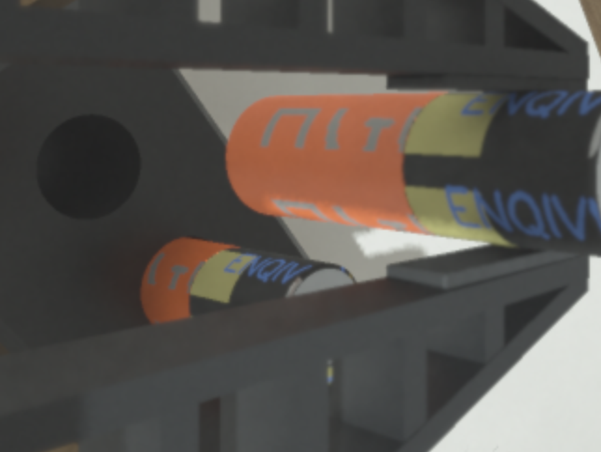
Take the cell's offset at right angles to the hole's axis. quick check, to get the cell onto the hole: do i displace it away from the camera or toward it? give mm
toward the camera, 3.7 mm
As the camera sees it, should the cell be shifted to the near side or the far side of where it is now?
the near side
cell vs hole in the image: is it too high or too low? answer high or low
high
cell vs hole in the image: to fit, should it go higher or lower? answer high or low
low
